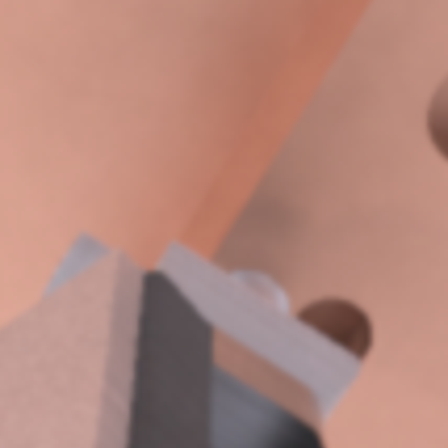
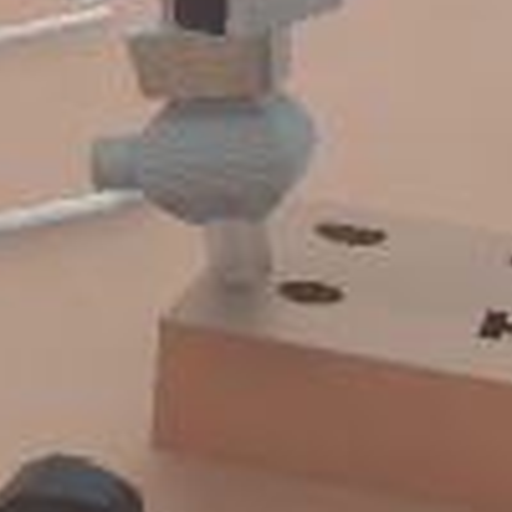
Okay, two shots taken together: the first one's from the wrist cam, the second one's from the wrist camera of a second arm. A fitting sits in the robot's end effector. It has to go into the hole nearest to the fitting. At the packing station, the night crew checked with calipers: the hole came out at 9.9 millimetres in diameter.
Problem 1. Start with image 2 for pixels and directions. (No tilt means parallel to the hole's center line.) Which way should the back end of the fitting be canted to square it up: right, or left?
It should be canted right.
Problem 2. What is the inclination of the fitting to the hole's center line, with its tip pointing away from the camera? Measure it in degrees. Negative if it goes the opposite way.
-2.9
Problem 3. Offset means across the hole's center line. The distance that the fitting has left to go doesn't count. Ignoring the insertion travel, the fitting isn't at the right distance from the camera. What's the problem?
It's too far from the camera.
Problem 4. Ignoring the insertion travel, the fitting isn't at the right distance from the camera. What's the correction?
Bring it closer to the camera.
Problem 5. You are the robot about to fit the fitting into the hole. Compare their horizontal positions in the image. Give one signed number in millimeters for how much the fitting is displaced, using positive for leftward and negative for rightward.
+10 mm
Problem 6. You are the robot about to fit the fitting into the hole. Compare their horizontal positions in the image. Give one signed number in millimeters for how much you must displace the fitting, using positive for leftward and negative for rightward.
-10 mm
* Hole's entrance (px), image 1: (330, 337)
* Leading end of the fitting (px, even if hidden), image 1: (247, 310)
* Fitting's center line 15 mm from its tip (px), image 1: (227, 360)
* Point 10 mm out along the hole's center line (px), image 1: (337, 380)
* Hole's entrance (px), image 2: (310, 292)
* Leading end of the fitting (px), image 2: (240, 275)
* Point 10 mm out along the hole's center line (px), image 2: (317, 227)
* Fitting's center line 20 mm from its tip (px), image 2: (224, 140)
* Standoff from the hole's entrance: 1 mm
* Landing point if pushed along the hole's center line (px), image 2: (240, 283)
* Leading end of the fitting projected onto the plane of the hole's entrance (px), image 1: (247, 305)
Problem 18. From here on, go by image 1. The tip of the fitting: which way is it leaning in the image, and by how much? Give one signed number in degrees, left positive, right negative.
-9.3°
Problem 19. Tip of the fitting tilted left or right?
Right
